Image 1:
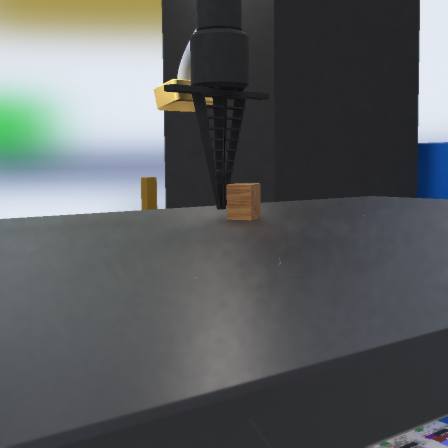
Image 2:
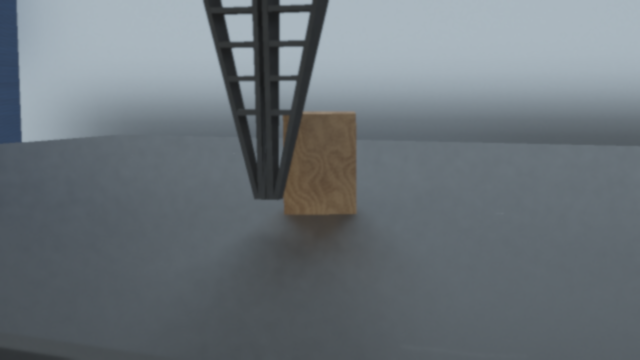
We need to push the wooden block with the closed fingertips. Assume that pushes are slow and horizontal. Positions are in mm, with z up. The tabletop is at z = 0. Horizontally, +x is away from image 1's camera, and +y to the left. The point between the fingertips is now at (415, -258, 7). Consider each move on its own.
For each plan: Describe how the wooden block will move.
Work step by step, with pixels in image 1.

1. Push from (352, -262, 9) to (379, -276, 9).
Center of mass: (243, 201)
Path: (224, 212) to (239, 210)
The line of the push goes through the center of mass.
That leaves almost no lever to turn it.
Answer: It slides along with almost no turn.

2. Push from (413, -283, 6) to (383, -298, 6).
Center of mass: (243, 201)
Path: (246, 210) to (263, 212)
Looking along the push, its line passes 15 mm left of the center of mass.
Pushing on the left turns it clockwise.
Answer: It slides, and turns clockwise by about 35° (seen from above).

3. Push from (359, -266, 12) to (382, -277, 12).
Center of mass: (243, 201)
Path: (229, 208) to (241, 206)
The line of the push goes through the center of mass.
That leaves almost no lever to turn it.
Answer: It slides along with almost no turn.
